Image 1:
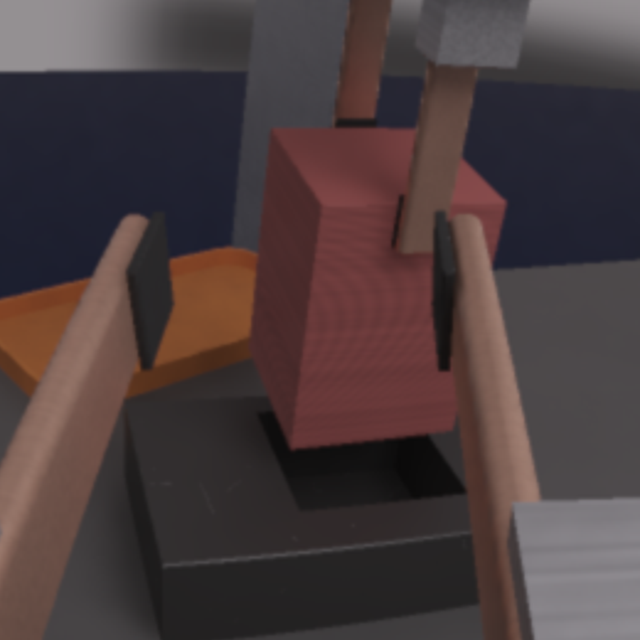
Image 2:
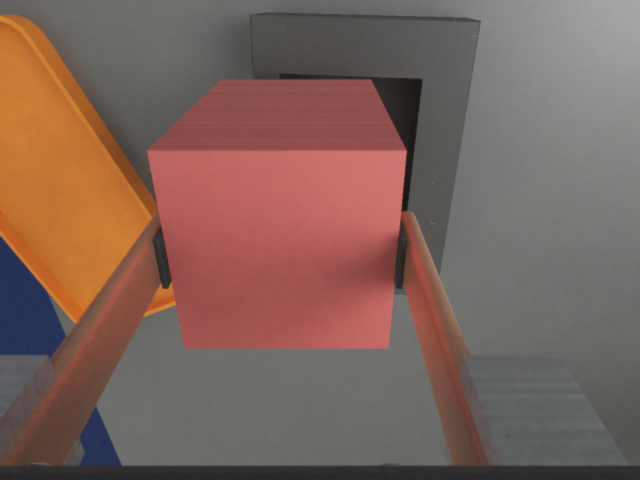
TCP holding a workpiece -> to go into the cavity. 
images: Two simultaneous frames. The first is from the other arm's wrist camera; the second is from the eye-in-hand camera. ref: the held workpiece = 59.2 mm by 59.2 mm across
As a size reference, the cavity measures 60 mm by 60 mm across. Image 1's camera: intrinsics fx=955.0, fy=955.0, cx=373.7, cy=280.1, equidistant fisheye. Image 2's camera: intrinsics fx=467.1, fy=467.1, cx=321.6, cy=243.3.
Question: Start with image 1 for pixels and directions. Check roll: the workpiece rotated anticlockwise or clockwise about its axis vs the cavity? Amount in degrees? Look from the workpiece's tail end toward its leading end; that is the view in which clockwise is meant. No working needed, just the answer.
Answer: 1 degree anticlockwise
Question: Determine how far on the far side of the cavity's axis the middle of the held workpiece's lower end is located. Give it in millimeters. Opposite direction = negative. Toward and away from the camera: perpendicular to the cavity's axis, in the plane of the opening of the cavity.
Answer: 18.8
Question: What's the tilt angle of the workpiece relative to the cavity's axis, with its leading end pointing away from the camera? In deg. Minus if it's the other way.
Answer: 6
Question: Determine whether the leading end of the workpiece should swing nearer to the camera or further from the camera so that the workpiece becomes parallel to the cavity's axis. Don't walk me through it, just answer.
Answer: nearer
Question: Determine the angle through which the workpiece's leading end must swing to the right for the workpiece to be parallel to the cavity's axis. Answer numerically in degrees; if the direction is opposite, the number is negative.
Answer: 1
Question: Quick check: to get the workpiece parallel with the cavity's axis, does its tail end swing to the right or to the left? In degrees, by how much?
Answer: 1 degree left
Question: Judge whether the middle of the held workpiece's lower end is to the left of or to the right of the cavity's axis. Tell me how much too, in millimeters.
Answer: 7.4 mm left
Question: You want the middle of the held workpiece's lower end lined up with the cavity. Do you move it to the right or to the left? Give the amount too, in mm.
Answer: 7.4 mm right
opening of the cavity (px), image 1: (358, 452)
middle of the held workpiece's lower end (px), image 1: (346, 389)
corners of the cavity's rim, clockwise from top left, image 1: (256, 412), (406, 402), (469, 493), (299, 511)
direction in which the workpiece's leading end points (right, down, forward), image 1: [-0.14, 0.86, 0.49]
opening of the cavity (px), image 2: (346, 146)
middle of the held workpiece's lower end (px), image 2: (297, 152)
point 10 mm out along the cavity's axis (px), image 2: (345, 152)
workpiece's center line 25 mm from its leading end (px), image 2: (294, 173)
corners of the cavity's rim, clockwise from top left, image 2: (279, 73), (422, 78), (407, 211), (282, 204)
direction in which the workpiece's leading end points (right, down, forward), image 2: [0.00, -0.49, 0.87]
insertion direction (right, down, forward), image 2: [0.10, -0.46, 0.88]
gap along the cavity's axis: 14.0 mm
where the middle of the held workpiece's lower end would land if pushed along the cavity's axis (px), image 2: (302, 143)
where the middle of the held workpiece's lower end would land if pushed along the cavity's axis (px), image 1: (342, 421)
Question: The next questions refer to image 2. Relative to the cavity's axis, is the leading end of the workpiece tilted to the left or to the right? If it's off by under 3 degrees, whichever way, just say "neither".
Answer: left
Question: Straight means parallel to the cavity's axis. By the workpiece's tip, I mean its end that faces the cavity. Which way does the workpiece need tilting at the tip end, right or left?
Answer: Right
